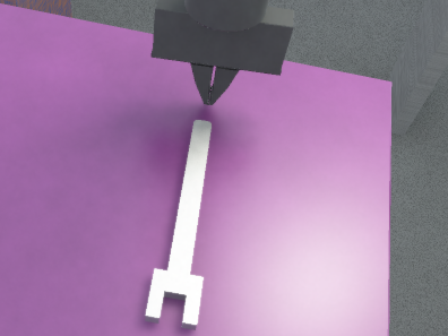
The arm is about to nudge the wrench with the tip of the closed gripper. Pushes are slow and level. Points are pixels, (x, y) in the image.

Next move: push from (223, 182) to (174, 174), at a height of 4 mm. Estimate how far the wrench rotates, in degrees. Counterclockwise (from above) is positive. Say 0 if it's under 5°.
18
